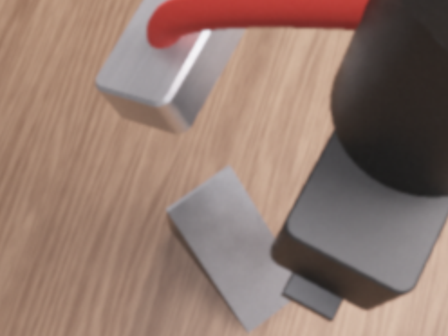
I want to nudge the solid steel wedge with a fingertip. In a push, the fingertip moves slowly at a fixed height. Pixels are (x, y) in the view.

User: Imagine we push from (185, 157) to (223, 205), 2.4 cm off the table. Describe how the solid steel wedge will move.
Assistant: It slides, and turns clockwise by about 10° (seen from above).
